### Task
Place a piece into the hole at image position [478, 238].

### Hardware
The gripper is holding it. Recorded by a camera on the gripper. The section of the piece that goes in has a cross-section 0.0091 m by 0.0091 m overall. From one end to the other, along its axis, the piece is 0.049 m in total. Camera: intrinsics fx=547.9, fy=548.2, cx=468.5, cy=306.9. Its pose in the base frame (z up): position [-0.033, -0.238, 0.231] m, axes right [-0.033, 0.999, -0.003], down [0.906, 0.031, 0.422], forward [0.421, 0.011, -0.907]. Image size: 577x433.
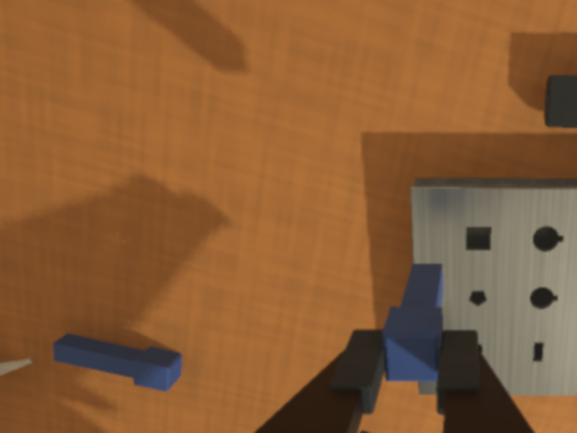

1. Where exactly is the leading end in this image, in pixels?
x=427, y=277
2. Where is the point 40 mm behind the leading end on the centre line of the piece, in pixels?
x=415, y=340
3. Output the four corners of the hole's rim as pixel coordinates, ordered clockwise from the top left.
x=466, y=226, x=491, y=226, x=490, y=250, x=466, y=250
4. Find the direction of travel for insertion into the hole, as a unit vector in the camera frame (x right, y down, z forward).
[0.00, -0.42, 0.91]
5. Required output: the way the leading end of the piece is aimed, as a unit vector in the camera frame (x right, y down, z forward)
[0.01, -0.43, 0.90]
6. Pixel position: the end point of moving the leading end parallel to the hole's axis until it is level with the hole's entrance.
x=435, y=235
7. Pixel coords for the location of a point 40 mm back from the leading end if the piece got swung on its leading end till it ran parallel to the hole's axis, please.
x=416, y=339
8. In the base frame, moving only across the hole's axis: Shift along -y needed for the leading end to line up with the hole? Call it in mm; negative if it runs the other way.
-16.1
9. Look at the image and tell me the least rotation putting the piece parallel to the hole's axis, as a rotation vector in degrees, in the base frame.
[0, 0, 0]
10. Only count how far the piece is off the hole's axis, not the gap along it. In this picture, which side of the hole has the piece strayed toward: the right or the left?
It has strayed toward the left.
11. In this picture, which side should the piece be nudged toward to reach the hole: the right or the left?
It should be nudged toward the right.
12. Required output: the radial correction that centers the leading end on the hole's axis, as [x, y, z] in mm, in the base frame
[0.6, 16.1, 0.0]
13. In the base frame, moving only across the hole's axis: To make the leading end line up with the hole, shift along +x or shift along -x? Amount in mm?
+x, 0.6 mm
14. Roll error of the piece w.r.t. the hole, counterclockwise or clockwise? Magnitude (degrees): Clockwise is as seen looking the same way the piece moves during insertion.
0 degrees
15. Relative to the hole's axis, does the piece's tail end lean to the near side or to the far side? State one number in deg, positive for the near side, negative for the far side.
0
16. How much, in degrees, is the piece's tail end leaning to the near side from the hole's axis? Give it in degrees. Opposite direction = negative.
0
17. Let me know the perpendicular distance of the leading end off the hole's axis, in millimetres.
16.1 mm
